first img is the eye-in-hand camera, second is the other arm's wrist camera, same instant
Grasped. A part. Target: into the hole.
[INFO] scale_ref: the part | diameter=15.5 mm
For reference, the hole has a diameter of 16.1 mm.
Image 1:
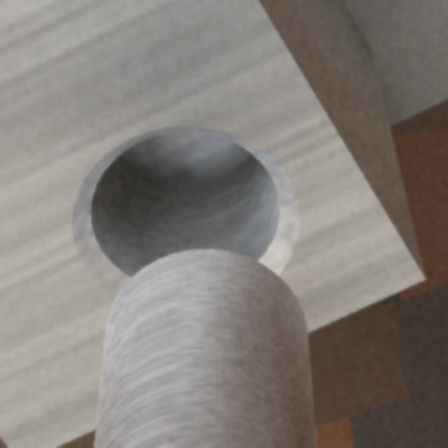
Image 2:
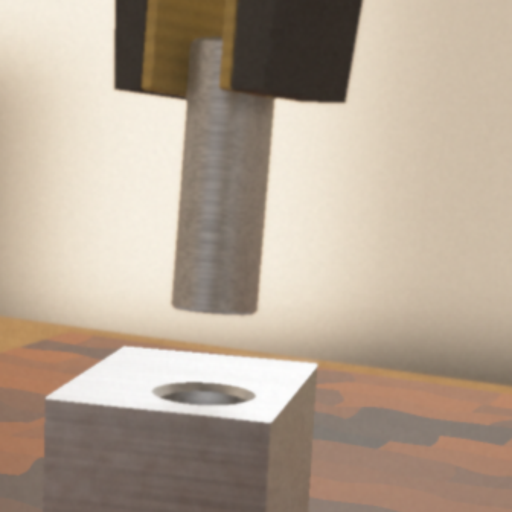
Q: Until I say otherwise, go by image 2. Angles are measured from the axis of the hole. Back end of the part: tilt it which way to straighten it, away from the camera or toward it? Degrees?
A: Toward the camera, 6°

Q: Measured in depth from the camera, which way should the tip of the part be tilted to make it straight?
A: Away from the camera

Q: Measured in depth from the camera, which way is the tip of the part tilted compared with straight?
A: Toward the camera

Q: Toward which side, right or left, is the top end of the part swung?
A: right

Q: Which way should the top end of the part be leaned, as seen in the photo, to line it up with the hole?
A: Left

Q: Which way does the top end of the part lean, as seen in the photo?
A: Right

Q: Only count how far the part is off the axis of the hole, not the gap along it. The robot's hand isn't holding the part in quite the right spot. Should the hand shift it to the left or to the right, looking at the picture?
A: It should shift it to the left.
